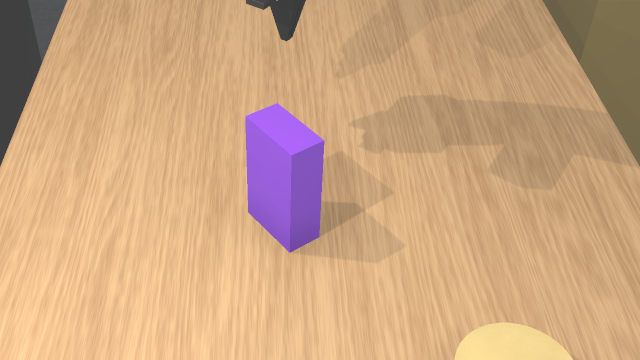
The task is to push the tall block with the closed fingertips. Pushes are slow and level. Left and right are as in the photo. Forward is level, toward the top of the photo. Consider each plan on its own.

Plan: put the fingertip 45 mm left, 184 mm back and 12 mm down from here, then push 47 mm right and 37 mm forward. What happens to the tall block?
It starts to tip over.

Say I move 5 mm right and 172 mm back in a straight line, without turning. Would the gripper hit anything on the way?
Yes
